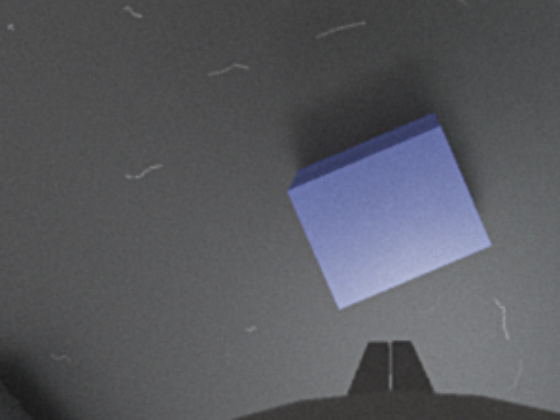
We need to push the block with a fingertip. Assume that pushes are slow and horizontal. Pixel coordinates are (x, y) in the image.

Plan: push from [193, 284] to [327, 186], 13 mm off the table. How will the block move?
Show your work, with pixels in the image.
In the image, it goes mostly right.
The center of mass is at [389, 205].
The push's line passes above the center of mass.
Pushing right, above the center of mass, turns it clockwise.
Answer: It slides, and turns clockwise by about 20° (seen from above).
